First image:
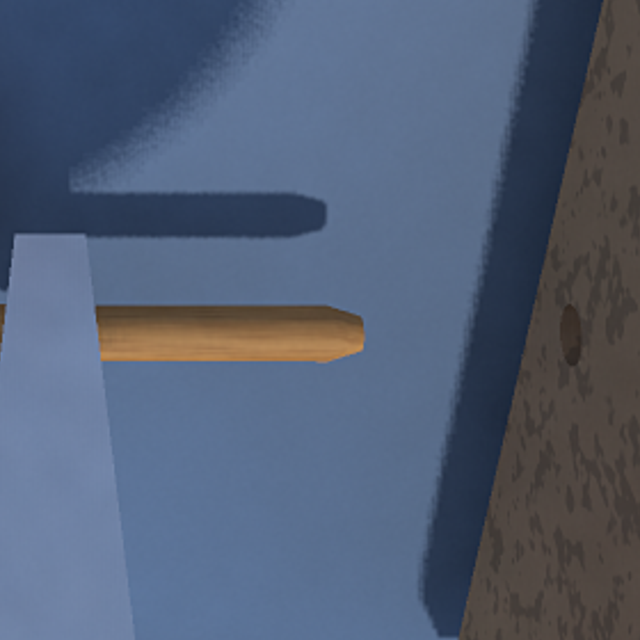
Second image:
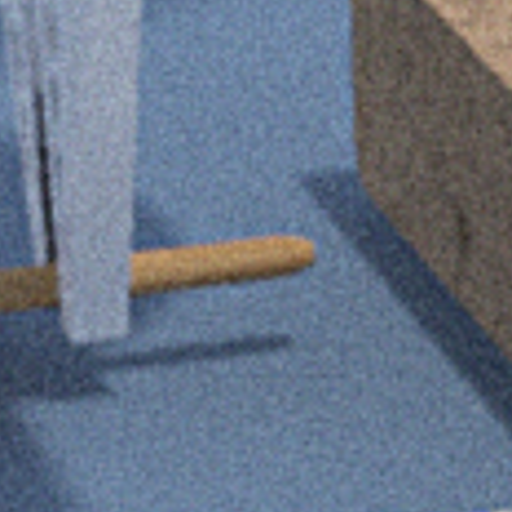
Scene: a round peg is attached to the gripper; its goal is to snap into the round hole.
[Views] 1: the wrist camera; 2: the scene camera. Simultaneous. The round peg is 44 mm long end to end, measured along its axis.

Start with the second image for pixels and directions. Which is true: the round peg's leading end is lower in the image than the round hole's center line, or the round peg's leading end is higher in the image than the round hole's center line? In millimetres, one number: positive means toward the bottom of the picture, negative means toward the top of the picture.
0
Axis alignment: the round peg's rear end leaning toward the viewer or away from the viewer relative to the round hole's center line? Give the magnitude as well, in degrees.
0°
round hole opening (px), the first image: (570, 335)
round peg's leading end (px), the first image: (360, 333)
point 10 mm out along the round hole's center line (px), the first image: (445, 335)
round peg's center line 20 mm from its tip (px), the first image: (109, 332)
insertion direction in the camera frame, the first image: [1.00, 0.00, 0.00]
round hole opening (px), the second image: (463, 235)
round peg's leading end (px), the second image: (311, 253)
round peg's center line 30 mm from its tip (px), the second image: (31, 288)
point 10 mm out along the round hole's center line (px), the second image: (373, 246)
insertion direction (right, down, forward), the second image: [0.92, -0.16, 0.35]
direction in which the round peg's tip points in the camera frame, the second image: [0.92, -0.16, 0.35]
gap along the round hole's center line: 17 mm
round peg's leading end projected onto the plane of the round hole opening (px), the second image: (463, 234)
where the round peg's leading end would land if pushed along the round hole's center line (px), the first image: (571, 333)
